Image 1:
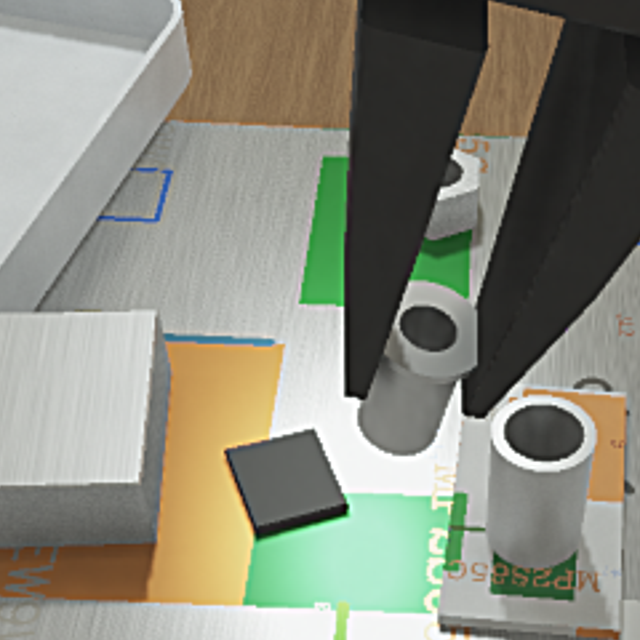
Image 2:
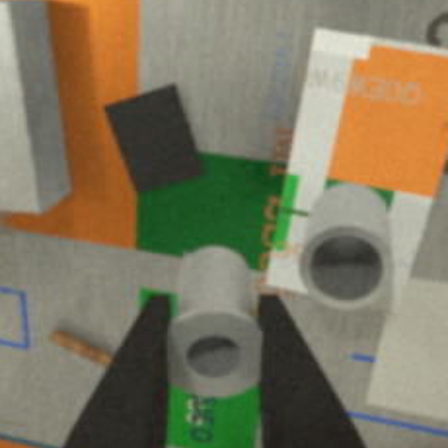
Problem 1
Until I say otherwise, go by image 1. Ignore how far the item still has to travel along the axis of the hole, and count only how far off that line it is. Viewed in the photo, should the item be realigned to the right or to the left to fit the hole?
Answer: Right
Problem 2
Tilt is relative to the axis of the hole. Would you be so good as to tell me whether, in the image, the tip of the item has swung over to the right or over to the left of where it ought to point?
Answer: It has swung 13° over to the left.
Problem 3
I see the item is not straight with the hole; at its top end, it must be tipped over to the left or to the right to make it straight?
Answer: It must be tipped to the left.
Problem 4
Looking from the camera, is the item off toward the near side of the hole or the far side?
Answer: Near side
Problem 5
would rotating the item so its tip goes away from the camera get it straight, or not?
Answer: no
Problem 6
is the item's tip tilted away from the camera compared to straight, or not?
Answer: yes
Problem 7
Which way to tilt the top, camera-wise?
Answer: Away from the camera.
